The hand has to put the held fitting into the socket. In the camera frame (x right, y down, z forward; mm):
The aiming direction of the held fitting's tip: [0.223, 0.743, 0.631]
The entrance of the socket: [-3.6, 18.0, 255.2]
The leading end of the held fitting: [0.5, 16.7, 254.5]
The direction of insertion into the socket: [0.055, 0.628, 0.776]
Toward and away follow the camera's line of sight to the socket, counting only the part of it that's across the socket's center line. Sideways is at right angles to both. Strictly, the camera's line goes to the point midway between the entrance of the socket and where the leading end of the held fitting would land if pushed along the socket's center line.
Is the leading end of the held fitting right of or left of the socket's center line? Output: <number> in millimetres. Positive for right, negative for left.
4
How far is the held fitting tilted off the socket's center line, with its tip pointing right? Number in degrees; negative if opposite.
8.8
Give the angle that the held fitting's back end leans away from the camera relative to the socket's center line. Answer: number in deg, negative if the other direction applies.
11.3
